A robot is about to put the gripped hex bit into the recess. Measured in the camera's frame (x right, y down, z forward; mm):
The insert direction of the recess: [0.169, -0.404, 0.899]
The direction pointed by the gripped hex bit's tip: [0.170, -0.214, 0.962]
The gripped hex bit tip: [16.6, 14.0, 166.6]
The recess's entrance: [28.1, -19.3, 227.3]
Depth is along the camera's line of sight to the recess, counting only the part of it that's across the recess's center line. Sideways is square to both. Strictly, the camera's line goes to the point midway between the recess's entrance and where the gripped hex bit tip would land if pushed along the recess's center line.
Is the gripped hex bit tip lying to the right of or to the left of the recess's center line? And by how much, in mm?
right, 0.9 mm
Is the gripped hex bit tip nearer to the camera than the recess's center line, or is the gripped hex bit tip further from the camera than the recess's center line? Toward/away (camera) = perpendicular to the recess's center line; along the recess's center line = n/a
further
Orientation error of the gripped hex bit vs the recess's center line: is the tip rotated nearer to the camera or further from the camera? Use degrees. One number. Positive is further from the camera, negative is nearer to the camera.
+11
